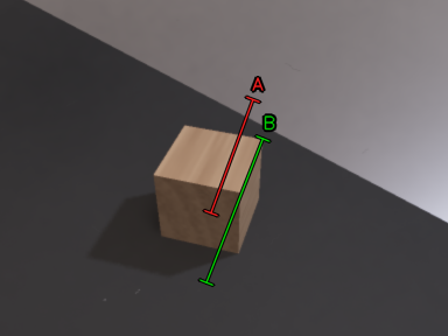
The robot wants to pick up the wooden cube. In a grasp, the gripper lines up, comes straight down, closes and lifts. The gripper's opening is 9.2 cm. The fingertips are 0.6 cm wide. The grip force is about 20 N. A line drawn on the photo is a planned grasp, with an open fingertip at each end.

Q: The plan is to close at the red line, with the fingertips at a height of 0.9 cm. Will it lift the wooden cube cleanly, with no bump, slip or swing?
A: No
